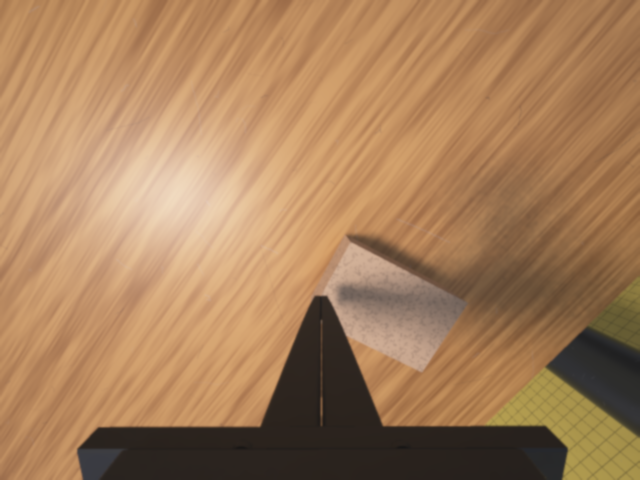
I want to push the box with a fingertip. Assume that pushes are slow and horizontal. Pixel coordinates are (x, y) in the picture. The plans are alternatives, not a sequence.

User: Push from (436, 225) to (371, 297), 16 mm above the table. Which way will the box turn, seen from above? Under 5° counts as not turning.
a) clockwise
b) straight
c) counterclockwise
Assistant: c

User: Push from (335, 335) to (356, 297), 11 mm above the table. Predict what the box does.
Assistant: It slides, and turns clockwise by about 20° (seen from above).

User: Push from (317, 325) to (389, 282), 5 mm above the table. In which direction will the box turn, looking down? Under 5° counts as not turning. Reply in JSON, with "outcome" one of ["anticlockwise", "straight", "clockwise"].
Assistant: {"outcome": "clockwise"}
